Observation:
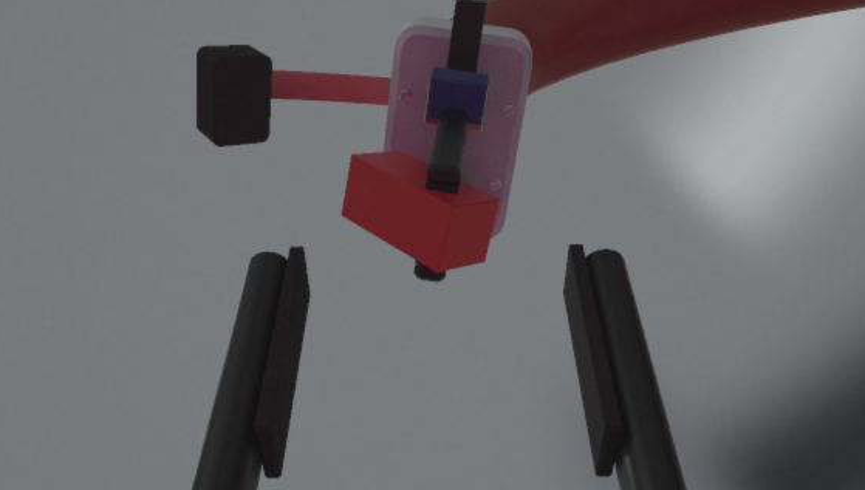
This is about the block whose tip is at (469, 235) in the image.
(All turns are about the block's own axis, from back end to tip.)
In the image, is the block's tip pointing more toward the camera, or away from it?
toward
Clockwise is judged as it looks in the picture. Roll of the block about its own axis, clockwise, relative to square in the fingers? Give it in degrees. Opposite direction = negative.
5
